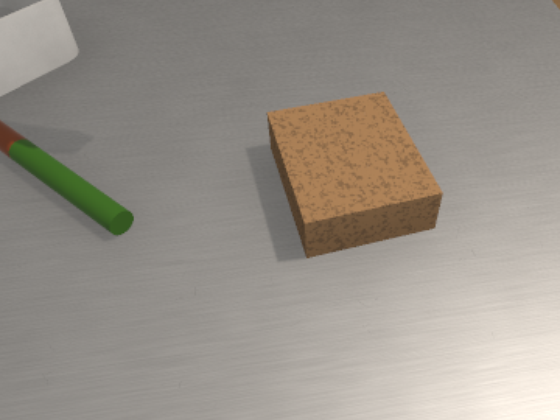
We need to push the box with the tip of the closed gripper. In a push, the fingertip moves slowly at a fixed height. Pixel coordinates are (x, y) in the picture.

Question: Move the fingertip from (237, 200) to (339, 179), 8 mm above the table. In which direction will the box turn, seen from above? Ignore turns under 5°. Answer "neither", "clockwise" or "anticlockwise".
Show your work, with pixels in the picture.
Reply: In the picture, it goes mostly right.
The center of mass is at (348, 168). Projected to the push's height, it's at (348, 176).
The push's line passes through the center of mass.
Pushing right, through the center of mass, slides it with almost no turn.
Answer: neither
